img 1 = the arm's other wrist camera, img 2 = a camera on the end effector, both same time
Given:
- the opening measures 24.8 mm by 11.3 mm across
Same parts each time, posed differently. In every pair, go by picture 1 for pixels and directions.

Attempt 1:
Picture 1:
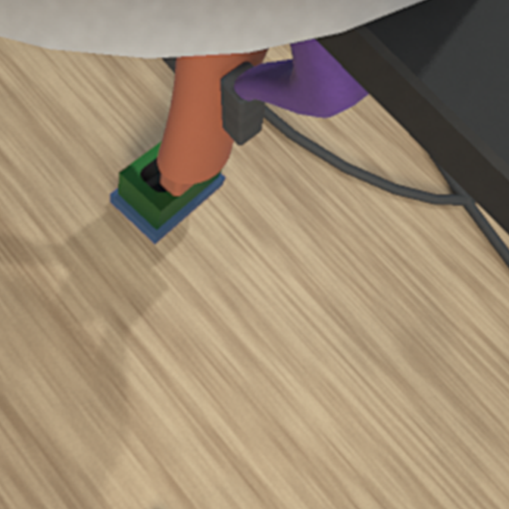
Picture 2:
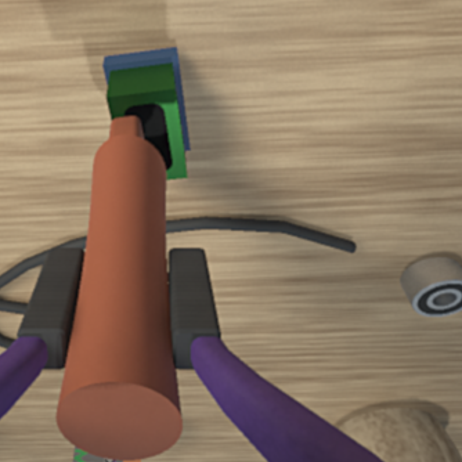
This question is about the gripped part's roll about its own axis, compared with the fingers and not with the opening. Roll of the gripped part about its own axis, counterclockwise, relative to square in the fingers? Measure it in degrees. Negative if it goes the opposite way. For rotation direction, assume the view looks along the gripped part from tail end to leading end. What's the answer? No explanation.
8

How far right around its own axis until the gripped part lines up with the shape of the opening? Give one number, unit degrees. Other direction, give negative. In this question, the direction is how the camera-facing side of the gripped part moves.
0

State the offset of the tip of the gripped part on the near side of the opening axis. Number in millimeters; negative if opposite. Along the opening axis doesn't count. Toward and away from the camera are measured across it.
1.7

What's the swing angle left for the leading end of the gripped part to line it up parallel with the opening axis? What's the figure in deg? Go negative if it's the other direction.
1
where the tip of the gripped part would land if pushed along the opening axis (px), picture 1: [190, 172]

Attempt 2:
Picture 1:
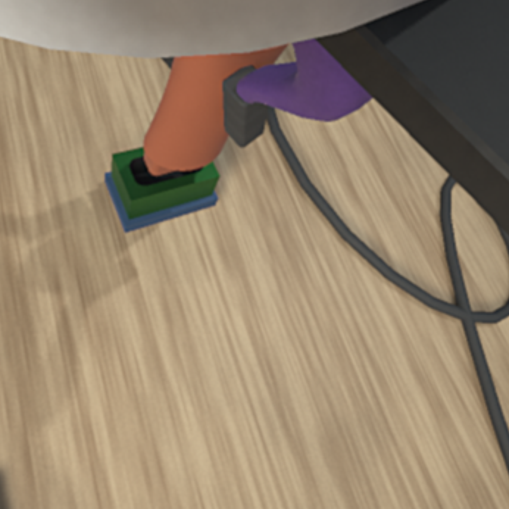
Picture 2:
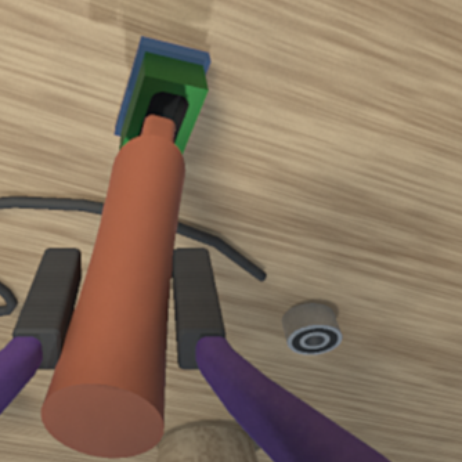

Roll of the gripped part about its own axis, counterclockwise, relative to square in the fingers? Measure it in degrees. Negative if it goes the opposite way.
-13

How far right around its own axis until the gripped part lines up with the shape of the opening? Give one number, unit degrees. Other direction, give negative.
-2

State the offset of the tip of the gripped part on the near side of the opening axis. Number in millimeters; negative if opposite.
0.3

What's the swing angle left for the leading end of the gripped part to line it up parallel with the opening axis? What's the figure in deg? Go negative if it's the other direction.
-6
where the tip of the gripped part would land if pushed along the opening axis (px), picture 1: [175, 167]

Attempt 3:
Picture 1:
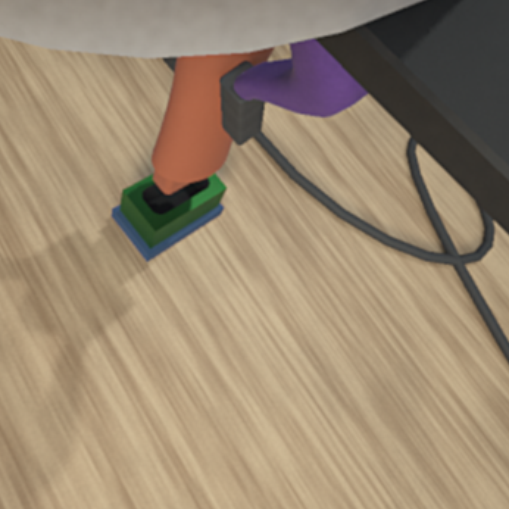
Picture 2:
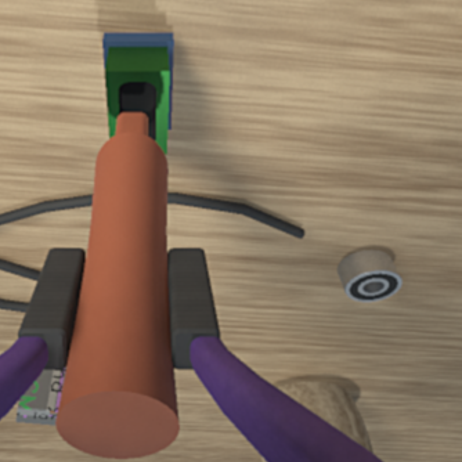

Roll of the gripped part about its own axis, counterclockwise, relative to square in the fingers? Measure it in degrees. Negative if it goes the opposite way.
0

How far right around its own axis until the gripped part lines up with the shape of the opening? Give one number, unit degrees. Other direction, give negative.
0

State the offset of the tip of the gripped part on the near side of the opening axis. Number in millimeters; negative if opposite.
0.5

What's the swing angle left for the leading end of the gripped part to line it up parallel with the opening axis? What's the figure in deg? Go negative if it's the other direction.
0
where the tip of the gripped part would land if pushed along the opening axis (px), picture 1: [178, 190]

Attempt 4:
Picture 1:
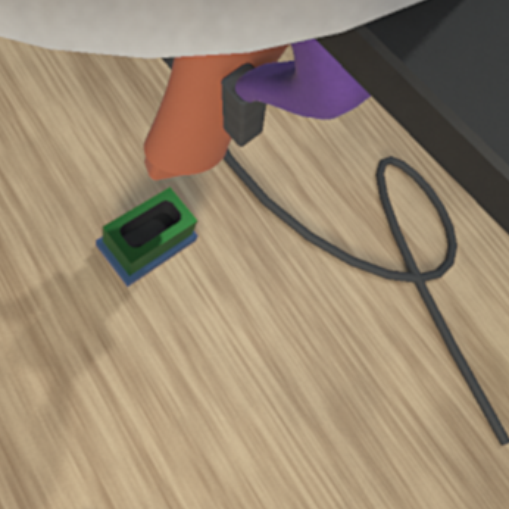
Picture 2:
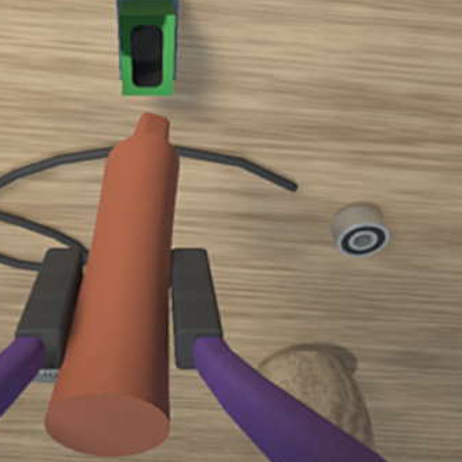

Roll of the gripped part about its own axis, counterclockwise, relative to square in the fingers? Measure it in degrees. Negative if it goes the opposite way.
-18

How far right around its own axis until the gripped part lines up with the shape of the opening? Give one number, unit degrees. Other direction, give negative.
18

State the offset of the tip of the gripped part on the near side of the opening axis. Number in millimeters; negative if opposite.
-4.8

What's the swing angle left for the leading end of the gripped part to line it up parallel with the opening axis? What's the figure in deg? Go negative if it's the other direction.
-5
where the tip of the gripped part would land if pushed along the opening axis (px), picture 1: [165, 215]

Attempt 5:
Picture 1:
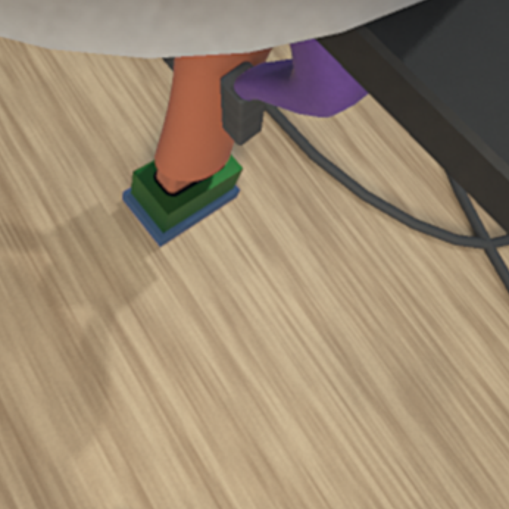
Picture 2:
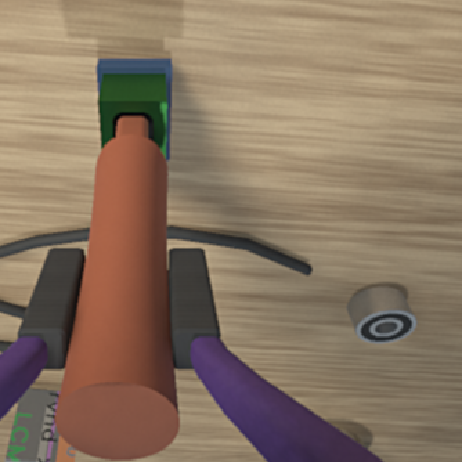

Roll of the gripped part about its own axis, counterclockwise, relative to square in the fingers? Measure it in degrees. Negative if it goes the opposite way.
0

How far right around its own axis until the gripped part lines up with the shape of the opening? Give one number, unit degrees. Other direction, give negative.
0

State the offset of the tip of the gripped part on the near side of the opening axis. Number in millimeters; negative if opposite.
0.4

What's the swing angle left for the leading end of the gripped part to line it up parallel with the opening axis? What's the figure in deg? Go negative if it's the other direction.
0
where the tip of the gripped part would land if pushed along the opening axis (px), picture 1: [188, 170]
